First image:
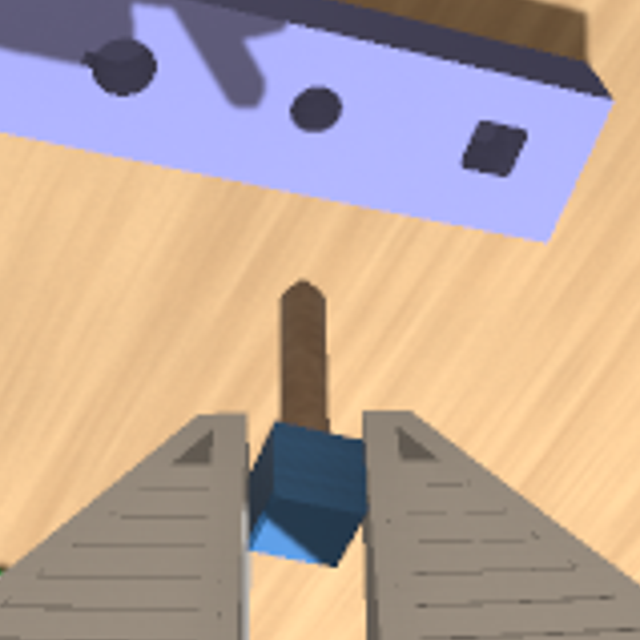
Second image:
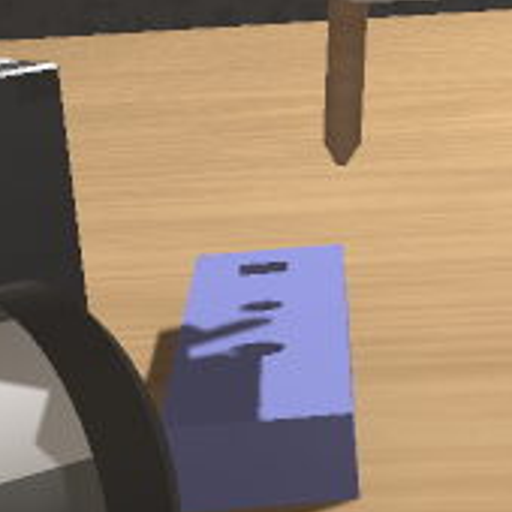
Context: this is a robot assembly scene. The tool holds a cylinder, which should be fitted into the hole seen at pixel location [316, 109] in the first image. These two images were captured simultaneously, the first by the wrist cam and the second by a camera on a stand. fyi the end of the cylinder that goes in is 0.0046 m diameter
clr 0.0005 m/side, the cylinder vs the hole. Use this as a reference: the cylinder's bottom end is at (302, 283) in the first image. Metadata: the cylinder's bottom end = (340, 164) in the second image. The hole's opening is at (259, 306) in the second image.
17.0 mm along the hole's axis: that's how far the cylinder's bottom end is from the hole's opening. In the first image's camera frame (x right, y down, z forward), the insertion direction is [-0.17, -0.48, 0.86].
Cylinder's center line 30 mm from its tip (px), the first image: (305, 501)
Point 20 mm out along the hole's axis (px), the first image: (351, 209)
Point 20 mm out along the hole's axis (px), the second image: (243, 146)
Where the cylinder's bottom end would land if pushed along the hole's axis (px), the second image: (352, 299)
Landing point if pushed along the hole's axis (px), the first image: (277, 196)

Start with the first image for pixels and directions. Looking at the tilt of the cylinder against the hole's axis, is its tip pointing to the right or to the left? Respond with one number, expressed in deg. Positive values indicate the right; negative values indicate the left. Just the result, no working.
10

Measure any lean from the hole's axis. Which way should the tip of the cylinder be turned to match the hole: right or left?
Left

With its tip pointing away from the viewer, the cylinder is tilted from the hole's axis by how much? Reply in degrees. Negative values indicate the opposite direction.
-2

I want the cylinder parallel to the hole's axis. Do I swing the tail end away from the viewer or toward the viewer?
Toward

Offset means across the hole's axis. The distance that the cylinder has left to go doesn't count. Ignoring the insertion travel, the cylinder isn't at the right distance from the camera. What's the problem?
It's too far from the camera.

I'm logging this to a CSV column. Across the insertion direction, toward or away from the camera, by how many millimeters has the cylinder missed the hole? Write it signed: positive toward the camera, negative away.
-9.4

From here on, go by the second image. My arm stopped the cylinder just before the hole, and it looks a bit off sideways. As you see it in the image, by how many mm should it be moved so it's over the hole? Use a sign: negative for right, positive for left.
+11.7 mm

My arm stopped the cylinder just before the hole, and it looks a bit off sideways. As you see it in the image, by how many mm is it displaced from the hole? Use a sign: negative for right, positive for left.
-11.7 mm
